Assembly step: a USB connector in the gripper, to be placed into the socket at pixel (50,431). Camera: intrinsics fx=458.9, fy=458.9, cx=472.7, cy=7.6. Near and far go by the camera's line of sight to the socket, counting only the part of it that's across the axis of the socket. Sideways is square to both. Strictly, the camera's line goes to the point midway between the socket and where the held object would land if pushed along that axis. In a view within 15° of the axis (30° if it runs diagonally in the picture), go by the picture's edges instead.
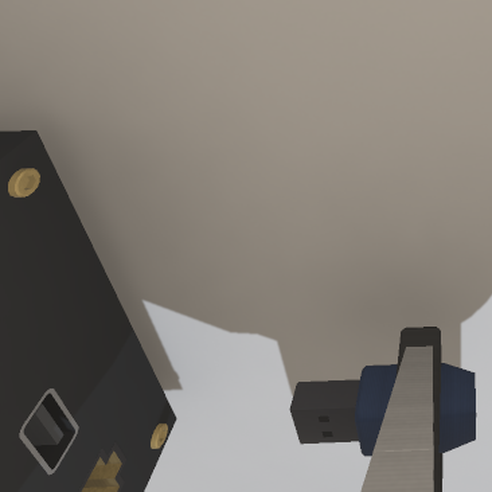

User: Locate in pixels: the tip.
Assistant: (298, 413)
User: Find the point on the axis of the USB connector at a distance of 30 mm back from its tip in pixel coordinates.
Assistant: (457, 406)
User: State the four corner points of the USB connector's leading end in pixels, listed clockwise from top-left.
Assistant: (296, 381), (306, 415), (299, 444), (288, 410)
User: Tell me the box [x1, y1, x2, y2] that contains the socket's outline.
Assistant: [21, 390, 76, 471]
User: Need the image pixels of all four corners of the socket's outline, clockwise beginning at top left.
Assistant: (49, 390), (76, 431), (52, 471), (21, 431)
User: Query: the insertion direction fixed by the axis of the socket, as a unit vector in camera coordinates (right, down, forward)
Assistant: [-1.00, 0.00, -0.04]
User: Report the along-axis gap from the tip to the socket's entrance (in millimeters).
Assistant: 37 mm
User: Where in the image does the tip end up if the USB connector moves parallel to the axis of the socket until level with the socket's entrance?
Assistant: (95, 420)
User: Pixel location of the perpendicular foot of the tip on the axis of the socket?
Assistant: (278, 423)
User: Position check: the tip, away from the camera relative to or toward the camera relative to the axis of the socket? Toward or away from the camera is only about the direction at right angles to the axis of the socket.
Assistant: Away
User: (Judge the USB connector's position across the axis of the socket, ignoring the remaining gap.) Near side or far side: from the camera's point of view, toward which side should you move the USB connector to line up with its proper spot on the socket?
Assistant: Near side
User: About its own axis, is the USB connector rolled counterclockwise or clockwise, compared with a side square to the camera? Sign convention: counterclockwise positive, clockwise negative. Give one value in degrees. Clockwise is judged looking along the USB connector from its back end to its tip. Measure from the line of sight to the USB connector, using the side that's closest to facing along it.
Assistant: -24
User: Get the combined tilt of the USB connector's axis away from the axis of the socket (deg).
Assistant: 1°
